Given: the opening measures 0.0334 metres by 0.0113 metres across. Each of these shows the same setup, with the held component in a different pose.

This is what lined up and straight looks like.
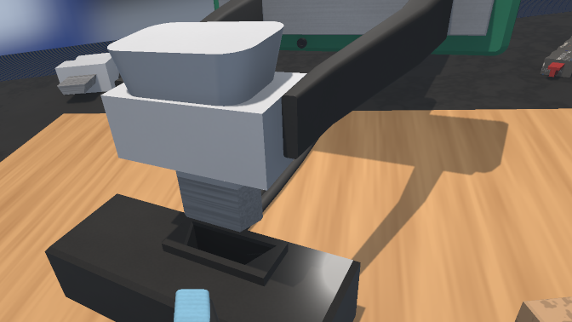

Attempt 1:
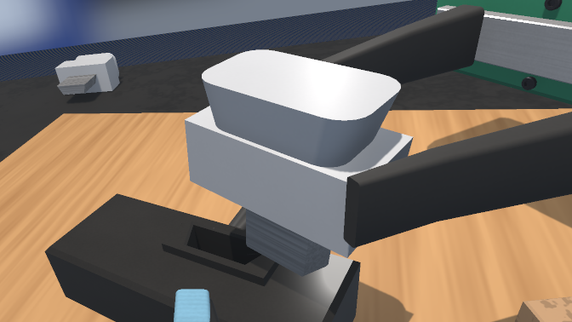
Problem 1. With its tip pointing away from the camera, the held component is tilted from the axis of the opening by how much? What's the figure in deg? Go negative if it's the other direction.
3.6
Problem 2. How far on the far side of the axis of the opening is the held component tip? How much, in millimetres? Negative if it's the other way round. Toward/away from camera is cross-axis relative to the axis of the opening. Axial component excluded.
-10.0
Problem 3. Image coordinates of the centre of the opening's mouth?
[222, 243]
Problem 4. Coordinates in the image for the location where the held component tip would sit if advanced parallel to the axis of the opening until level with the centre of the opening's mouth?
[280, 257]
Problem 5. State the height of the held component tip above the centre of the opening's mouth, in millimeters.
1.6

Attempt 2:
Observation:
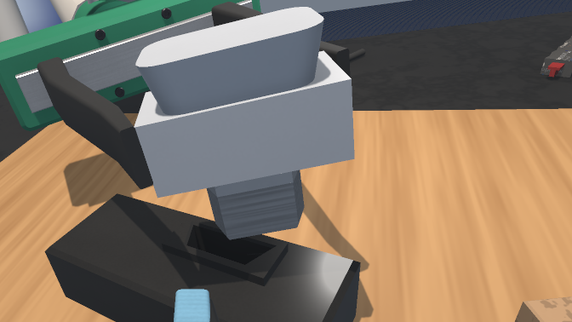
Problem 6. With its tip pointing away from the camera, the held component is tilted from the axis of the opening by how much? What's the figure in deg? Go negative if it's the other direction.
-1.7
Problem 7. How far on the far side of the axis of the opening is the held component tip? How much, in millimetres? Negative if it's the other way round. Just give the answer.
-8.3
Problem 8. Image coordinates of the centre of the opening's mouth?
[222, 243]
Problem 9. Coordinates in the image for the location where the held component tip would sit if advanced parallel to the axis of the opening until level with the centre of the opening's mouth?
[263, 254]
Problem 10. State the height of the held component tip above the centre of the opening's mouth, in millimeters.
12.4

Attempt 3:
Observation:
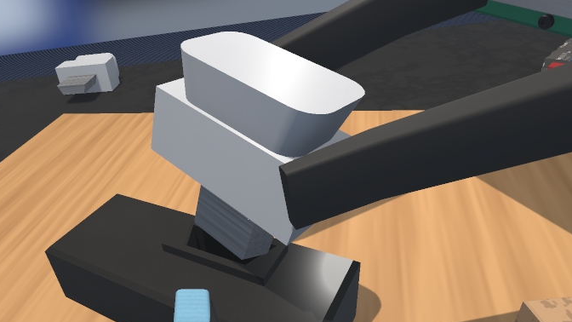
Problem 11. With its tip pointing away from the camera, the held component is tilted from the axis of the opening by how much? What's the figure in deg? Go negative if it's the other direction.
6.7
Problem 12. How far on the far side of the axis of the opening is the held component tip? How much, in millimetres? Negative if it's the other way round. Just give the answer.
-4.1
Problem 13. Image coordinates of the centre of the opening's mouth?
[222, 243]
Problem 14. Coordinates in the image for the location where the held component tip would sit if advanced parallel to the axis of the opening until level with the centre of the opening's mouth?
[227, 250]
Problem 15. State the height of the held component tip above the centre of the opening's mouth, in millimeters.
6.6

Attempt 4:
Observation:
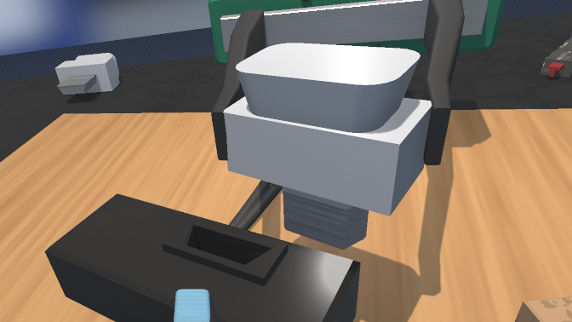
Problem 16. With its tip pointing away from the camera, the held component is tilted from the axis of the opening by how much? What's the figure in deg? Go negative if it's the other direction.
0.0
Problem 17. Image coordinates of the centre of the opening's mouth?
[222, 243]
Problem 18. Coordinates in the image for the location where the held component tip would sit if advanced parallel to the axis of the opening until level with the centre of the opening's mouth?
[318, 233]
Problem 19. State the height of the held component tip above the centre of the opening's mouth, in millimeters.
0.1

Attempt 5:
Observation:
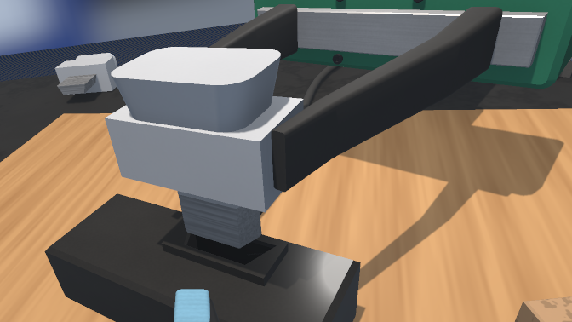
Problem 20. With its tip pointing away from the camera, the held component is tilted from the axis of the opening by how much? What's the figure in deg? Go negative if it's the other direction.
-0.1
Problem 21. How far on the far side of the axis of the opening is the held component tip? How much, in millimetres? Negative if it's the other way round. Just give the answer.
0.3
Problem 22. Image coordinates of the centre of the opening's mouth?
[222, 243]
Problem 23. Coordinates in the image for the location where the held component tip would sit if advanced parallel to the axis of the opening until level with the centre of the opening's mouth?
[220, 242]
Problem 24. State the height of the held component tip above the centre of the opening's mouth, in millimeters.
4.4

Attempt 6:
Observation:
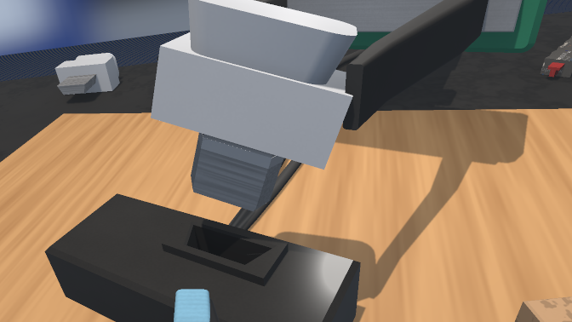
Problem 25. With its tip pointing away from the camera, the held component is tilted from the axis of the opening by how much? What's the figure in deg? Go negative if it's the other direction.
-1.3
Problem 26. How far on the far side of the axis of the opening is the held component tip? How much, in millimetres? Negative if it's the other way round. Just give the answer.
5.5
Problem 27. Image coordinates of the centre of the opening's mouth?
[222, 243]
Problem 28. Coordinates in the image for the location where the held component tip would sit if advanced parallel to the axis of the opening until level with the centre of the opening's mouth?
[230, 232]
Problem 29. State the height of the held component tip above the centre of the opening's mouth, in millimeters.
16.2

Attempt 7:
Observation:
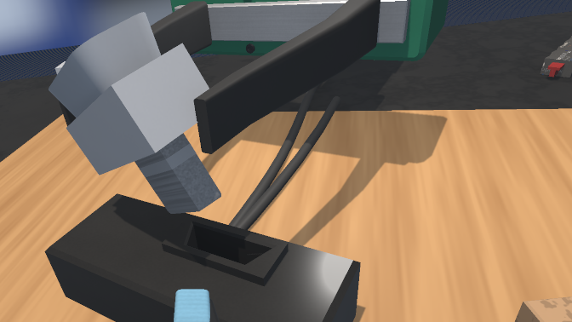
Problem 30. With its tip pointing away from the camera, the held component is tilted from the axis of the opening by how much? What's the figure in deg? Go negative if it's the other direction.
-18.5
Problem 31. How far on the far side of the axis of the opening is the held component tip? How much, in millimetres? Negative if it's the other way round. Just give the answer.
7.4
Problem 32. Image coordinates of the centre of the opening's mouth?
[222, 243]
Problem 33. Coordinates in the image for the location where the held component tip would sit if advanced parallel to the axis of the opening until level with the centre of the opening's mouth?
[197, 234]
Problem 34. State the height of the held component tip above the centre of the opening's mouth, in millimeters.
13.0
